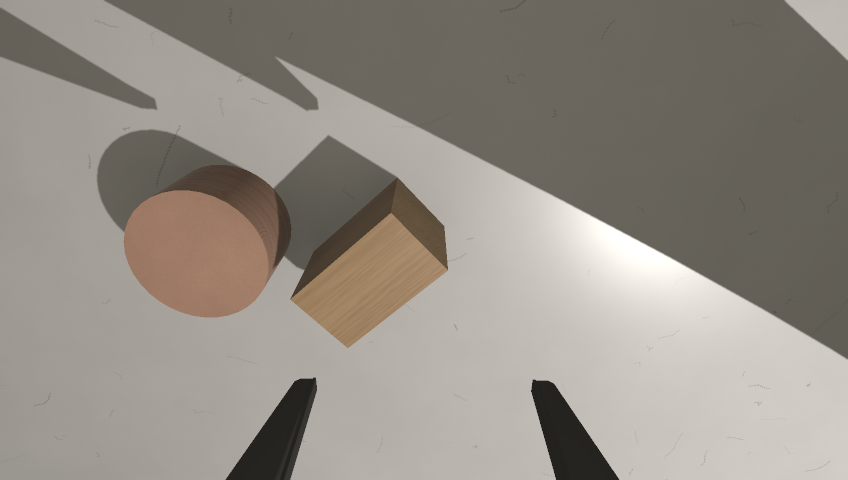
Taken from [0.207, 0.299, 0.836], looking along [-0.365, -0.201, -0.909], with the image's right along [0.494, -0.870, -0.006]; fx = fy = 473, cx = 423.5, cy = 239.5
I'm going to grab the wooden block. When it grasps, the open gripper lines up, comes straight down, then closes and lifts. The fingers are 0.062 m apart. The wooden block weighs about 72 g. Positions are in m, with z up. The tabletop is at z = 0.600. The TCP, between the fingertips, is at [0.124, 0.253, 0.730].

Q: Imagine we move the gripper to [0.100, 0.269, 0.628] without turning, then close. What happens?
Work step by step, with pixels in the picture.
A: Open fingertips: [309, 262] and [435, 263]
Their height above the table: 0.028 m
Way in: clear.
The fingers overlap it by 0.022 m from their tips.
Width at the pads: 0.054 m
Once gripped, the pads press on it about 25° from head-on.
Weight: about 72 g
Center of mass: [373, 259], 0.000 m horizontally from the middle of where it's gripped
The pads can hold that.
Answer: It's held firmly, and lifts cleanly.
